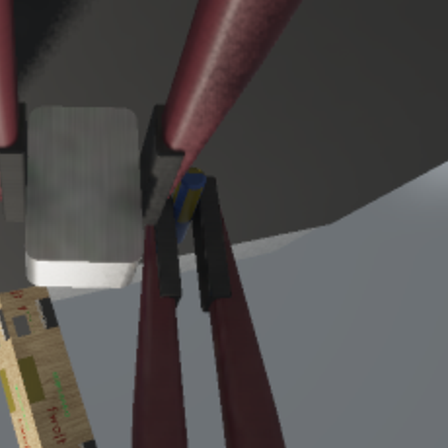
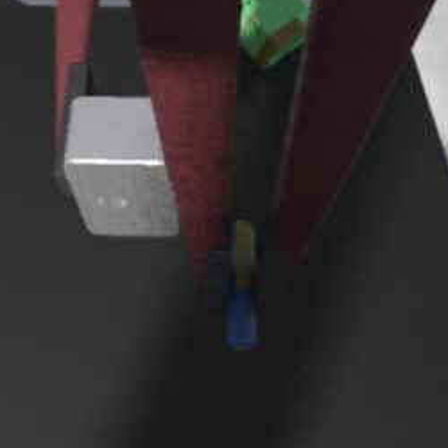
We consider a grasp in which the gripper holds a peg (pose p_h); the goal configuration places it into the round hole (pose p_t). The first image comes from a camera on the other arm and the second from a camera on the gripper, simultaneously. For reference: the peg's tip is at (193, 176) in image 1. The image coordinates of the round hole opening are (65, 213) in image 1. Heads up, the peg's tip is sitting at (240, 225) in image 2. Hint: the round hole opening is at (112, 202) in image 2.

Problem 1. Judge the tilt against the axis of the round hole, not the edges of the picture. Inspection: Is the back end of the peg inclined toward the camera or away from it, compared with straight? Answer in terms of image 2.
The back end is inclined 5° toward the camera.

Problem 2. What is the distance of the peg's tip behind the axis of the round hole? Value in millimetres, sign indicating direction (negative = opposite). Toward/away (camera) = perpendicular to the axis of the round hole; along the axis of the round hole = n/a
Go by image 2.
8.9

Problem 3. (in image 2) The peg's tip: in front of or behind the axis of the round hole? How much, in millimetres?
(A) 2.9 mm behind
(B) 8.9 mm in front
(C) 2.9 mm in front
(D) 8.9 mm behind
D

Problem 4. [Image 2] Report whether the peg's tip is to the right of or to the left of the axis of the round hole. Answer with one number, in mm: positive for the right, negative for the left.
33.7

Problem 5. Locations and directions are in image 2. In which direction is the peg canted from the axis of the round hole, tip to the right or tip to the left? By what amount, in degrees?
left, 1°
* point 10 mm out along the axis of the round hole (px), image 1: (63, 228)
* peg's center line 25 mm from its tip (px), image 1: (177, 221)
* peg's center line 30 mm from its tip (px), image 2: (241, 330)
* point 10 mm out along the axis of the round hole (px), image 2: (108, 237)
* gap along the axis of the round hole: 0.3 mm
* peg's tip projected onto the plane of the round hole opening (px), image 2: (240, 224)
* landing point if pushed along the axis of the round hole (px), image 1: (193, 176)
